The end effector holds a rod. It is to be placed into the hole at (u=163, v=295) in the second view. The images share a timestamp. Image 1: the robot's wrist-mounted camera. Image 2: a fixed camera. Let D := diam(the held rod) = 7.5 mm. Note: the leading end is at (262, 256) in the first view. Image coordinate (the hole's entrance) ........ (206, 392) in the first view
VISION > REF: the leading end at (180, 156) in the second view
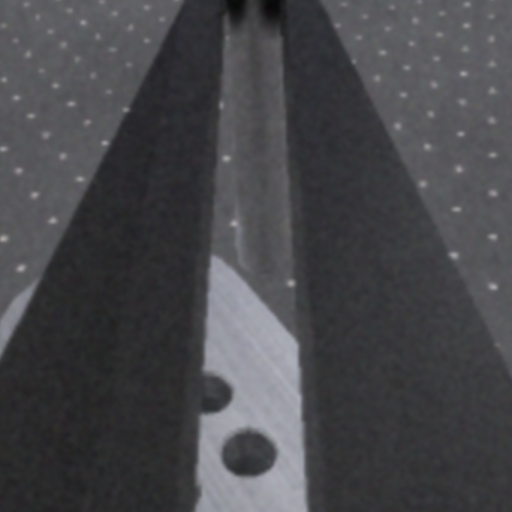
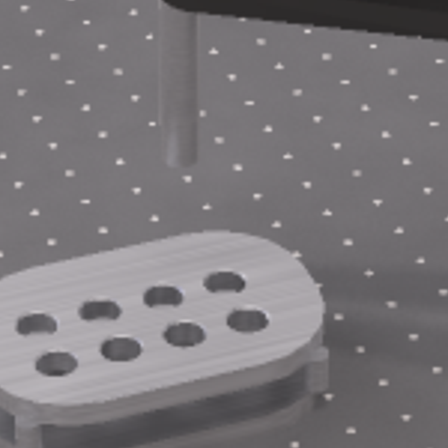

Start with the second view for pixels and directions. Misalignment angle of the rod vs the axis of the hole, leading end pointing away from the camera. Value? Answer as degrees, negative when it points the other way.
1.8
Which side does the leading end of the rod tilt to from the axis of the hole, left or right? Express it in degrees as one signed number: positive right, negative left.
-0.9
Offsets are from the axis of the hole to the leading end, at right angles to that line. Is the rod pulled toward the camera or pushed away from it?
pushed
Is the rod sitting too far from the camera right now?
Yes
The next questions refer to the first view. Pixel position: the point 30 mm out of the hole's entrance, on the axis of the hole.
(203, 229)
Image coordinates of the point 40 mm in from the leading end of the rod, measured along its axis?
(253, 12)
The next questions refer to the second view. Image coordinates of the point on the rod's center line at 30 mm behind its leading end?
(179, 24)
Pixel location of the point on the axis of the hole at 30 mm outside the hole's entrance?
(158, 168)
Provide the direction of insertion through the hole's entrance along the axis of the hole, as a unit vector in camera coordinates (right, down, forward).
[0.02, 0.80, 0.61]
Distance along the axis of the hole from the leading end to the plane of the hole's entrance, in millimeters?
27 mm
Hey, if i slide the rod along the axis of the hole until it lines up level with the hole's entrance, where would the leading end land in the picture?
(183, 270)
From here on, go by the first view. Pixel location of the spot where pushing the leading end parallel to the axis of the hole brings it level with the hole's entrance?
(263, 403)
